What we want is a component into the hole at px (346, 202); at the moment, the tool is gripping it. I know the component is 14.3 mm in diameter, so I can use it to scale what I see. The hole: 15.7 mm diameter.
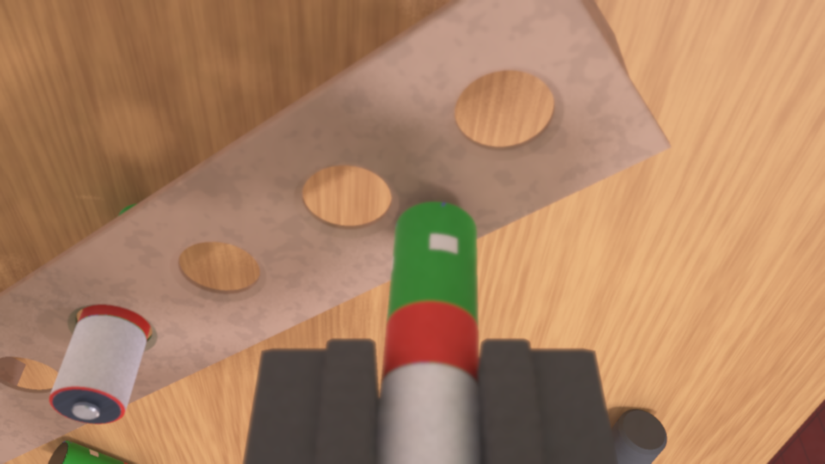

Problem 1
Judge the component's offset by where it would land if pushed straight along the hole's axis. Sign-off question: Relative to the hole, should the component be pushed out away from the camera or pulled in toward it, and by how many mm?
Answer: In toward the camera, 2.9 mm
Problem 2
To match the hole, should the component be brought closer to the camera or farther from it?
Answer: Closer
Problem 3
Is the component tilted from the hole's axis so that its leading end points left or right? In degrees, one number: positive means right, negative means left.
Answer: +3
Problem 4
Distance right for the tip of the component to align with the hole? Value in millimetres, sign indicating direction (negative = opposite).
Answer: -15.8
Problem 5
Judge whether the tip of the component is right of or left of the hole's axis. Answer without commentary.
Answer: right
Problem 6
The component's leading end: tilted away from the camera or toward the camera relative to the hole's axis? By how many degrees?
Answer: away, 1 degree
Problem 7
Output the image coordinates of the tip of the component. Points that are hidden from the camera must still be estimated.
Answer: (436, 229)
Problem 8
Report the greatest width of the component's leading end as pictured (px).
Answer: 81 px
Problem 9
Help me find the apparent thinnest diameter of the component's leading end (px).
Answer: 57 px
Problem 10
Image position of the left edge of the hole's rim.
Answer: (301, 201)
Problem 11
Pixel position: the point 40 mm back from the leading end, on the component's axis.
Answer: (428, 435)
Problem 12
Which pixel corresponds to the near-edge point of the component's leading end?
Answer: (438, 200)
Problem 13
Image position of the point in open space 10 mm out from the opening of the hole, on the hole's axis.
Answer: (342, 245)
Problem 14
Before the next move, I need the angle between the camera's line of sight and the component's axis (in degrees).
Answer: 45 degrees
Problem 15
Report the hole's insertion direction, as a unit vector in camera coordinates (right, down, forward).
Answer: [0.00, -0.73, 0.69]
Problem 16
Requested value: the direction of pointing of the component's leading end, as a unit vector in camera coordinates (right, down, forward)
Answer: [0.05, -0.71, 0.70]
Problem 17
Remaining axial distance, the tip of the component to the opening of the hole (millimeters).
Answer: 3.1 mm
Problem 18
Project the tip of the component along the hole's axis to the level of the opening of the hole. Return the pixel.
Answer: (435, 217)
